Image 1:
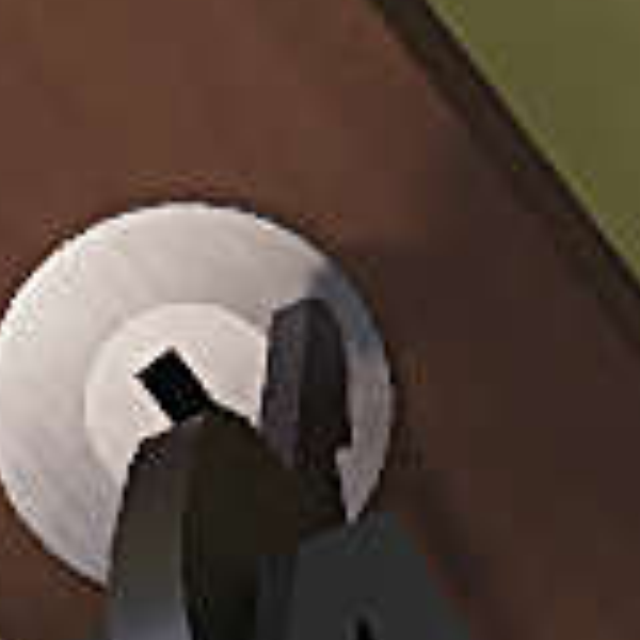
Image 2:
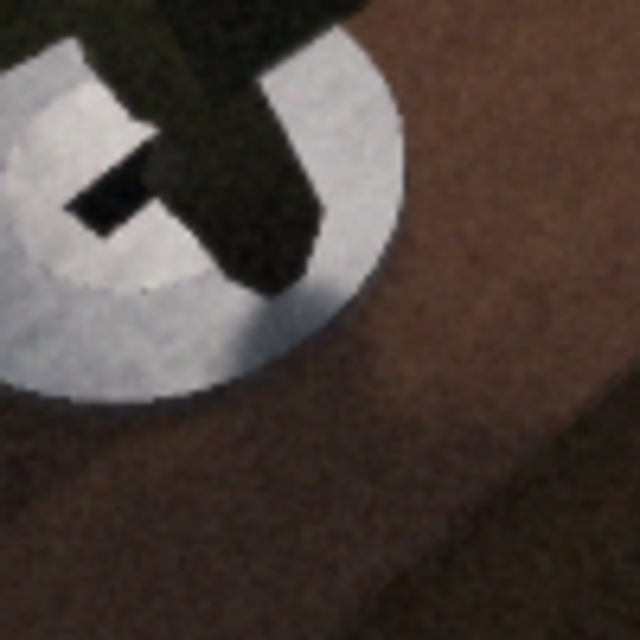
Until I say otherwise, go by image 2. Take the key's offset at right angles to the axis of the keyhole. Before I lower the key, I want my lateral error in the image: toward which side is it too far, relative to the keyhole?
The right.

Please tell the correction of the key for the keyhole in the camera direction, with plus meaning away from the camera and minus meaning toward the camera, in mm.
+8.1 mm

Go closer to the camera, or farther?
Farther.

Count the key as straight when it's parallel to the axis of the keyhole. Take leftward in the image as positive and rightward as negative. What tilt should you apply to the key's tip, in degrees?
10°

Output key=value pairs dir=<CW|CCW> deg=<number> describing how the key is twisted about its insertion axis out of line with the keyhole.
dir=CW deg=11
